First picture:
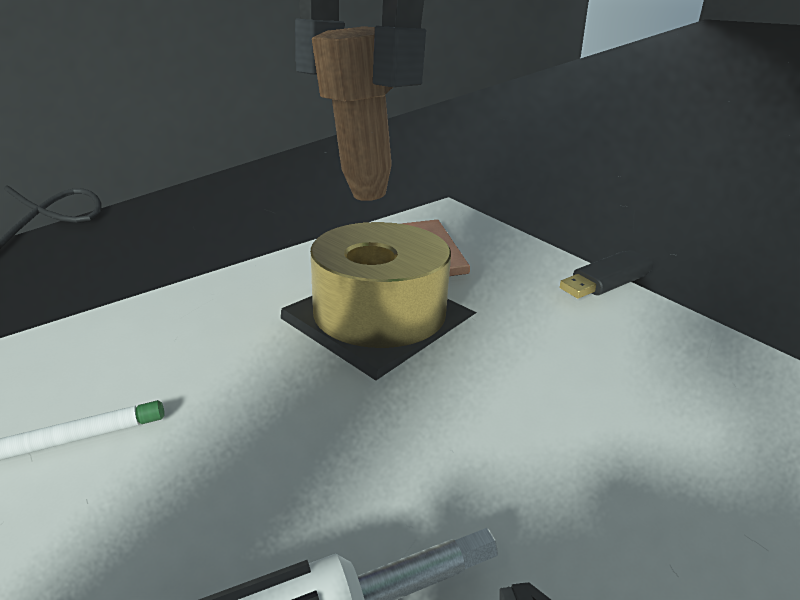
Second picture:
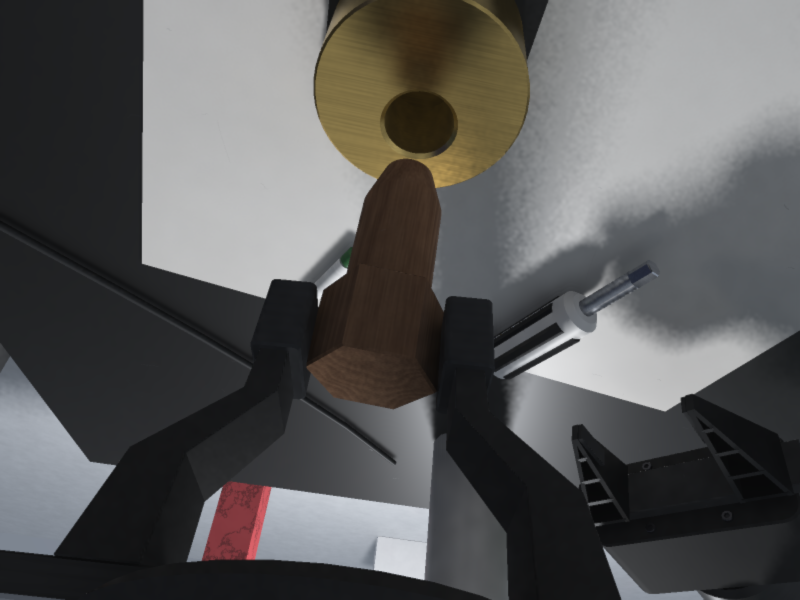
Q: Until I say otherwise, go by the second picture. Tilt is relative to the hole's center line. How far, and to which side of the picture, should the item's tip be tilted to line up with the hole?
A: 3° to the left
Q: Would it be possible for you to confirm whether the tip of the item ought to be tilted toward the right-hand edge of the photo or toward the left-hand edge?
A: It ought to be tilted toward the left-hand edge.
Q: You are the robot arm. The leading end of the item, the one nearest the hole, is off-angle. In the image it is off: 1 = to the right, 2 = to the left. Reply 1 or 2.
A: 1
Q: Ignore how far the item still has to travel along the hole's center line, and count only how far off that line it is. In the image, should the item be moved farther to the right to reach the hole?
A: Yes
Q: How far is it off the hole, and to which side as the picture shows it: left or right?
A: 1.2 mm to the left
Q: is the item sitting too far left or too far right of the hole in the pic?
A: too far left
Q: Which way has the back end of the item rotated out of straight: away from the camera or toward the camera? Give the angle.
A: Away from the camera, 7°
